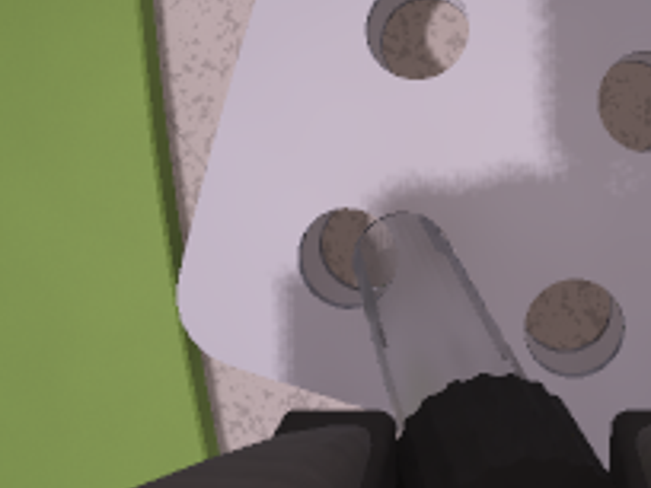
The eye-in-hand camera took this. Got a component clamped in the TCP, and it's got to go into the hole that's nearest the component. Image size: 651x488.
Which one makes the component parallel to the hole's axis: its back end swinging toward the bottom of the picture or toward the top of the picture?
up
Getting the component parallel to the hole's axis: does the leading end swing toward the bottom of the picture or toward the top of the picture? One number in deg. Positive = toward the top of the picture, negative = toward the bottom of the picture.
-13
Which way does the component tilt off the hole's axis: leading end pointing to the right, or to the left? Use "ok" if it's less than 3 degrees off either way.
left
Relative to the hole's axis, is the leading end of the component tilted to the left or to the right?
left
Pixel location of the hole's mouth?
(347, 258)
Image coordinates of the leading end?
(400, 256)
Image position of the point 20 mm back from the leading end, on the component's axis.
(428, 322)
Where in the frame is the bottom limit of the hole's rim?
(348, 308)
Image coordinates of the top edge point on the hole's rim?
(346, 208)
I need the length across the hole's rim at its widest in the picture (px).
101
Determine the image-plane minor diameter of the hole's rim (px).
98
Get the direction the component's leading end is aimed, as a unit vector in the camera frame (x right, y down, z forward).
[-0.24, -0.39, 0.89]
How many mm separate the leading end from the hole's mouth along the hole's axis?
Unclear from nearly end-on: roughly 0 to 7 mm. A look from the side would help.
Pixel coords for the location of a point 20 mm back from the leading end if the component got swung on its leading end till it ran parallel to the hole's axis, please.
(379, 280)
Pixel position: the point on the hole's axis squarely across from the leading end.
(344, 260)
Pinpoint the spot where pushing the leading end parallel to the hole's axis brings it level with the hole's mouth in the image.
(402, 254)
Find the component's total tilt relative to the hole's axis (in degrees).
19
